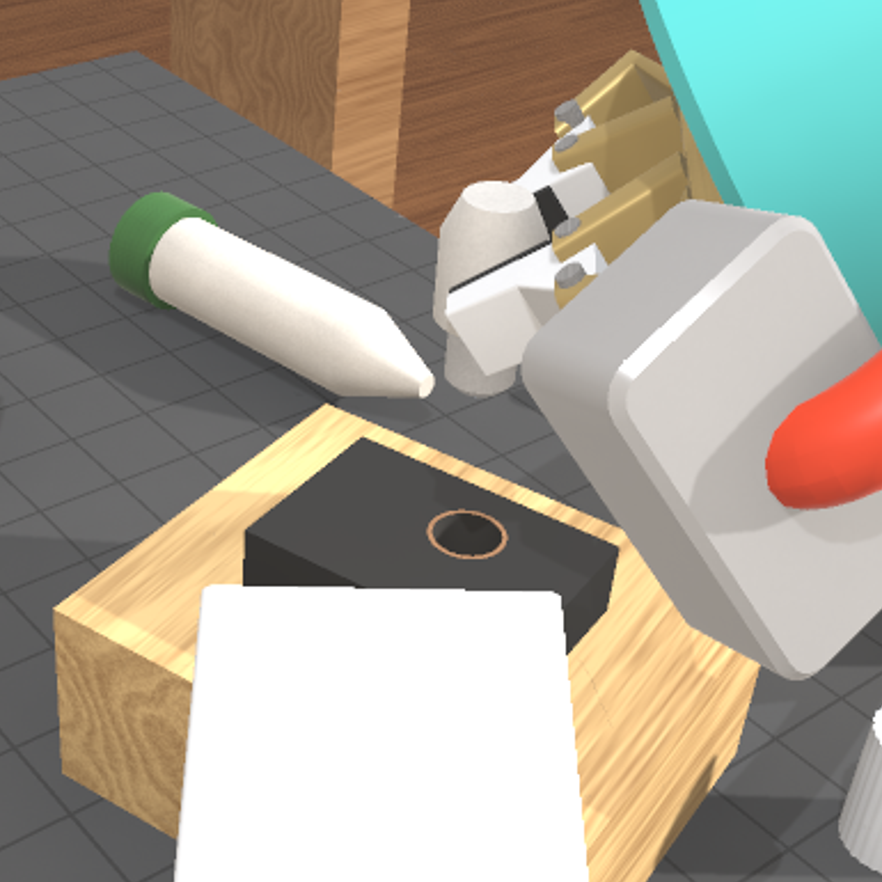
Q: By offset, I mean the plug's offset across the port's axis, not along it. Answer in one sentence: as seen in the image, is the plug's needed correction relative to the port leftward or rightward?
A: Its needed correction is rightward.
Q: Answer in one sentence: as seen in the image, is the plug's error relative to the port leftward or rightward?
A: Its error is leftward.
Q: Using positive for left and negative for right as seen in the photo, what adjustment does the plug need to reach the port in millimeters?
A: -1.5 mm
